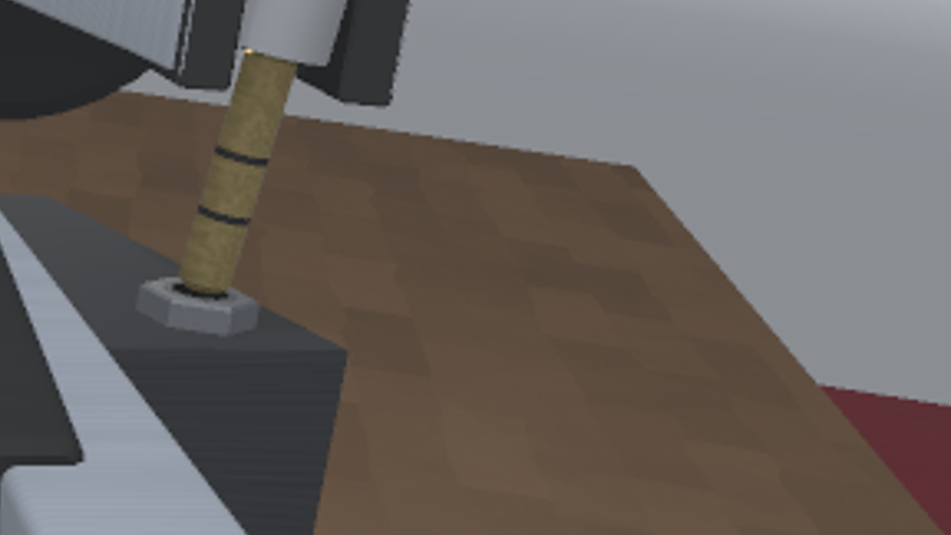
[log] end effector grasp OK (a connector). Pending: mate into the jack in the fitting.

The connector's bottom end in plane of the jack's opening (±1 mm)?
Yes
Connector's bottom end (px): (201, 288)
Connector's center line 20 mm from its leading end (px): (249, 130)
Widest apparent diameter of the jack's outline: 59 px
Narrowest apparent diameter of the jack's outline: 13 px
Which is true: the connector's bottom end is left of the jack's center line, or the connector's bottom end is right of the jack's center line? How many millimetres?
0 mm
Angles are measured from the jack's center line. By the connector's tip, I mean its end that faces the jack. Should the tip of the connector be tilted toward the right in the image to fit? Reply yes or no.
yes
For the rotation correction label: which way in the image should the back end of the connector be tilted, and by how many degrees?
Left, 6°
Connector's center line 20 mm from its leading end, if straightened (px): (230, 127)
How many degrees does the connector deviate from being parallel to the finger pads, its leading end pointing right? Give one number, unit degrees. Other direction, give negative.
-7
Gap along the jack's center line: 0 mm
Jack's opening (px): (200, 292)
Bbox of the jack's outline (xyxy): [171, 284, 229, 300]
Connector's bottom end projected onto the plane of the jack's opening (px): (200, 291)
